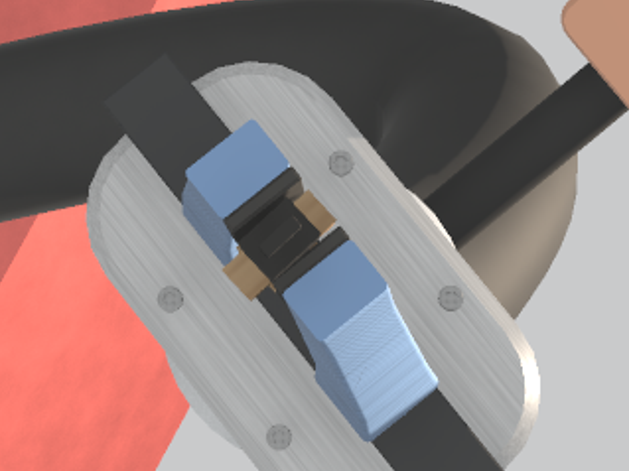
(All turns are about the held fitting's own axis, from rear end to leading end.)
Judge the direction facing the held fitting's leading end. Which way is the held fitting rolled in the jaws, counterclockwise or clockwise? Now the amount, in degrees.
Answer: 4° counterclockwise

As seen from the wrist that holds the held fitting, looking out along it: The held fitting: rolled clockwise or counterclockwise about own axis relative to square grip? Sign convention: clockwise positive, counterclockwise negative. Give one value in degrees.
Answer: 4
